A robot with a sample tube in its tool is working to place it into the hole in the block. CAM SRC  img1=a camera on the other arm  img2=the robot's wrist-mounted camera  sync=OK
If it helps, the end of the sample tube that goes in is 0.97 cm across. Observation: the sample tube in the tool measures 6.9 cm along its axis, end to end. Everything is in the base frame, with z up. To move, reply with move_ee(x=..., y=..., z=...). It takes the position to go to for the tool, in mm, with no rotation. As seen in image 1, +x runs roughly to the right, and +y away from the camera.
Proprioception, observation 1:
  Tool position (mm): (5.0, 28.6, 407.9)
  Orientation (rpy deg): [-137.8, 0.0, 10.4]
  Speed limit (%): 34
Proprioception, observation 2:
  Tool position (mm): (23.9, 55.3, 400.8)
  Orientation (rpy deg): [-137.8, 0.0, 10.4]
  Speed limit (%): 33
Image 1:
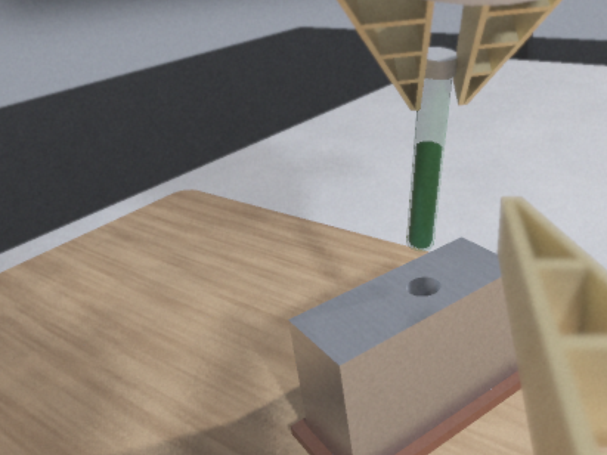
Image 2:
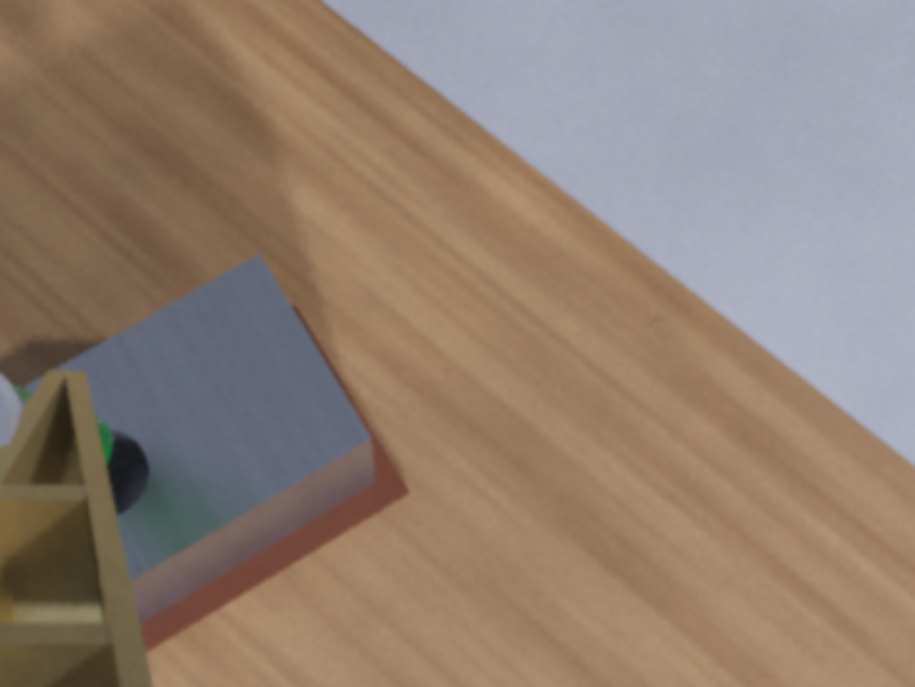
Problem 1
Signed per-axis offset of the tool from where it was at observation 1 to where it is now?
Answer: (18.9, 26.7, -7.1)
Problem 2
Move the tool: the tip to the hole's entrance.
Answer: move_ee(x=24.1, y=54.0, z=384.3)
